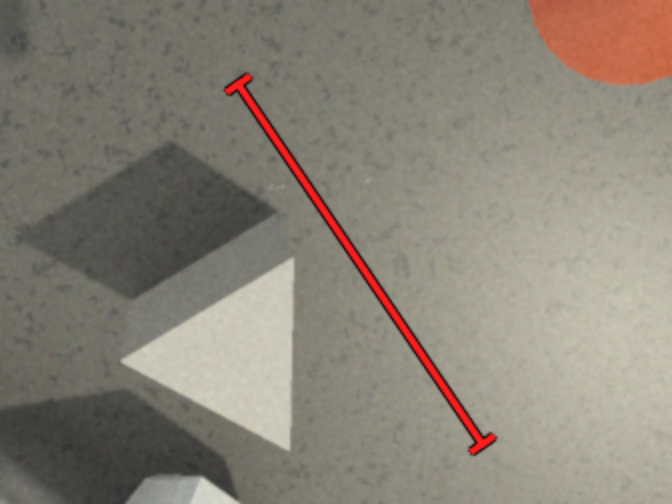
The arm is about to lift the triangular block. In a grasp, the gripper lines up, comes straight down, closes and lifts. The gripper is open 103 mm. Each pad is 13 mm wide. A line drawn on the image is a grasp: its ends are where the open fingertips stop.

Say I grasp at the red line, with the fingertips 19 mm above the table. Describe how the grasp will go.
The fingers miss it, and close on air.
